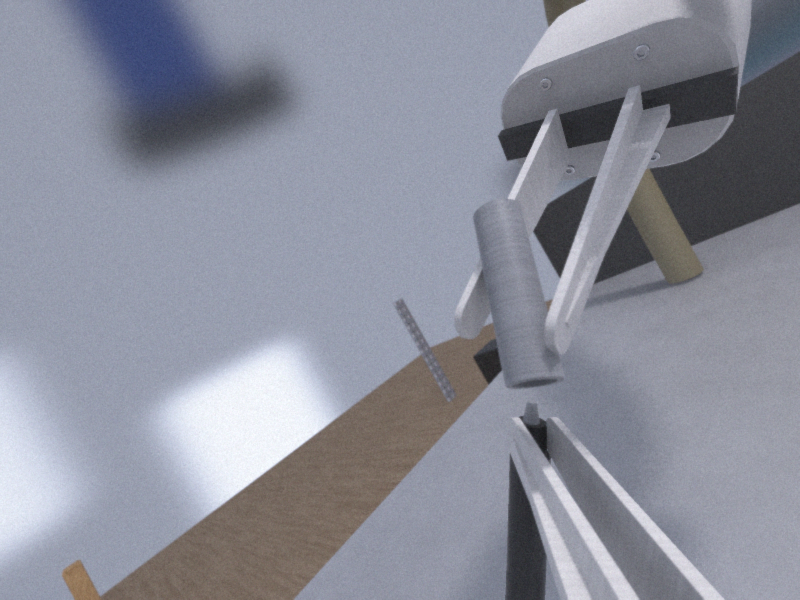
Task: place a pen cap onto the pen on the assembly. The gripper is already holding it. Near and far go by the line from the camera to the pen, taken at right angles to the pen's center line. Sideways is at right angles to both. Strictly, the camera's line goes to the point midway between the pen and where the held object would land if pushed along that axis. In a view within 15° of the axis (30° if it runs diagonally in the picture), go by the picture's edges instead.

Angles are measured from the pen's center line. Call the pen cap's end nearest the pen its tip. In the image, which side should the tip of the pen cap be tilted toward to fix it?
Left
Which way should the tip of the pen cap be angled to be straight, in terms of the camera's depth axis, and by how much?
Away from the camera, 26°
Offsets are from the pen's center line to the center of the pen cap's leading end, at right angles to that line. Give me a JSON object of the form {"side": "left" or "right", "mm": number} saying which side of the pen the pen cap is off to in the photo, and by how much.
{"side": "right", "mm": 0.6}
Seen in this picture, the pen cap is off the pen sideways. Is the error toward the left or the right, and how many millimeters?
Toward the right, 0.6 mm
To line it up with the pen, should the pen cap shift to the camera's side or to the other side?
the other side
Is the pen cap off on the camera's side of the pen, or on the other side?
the camera's side
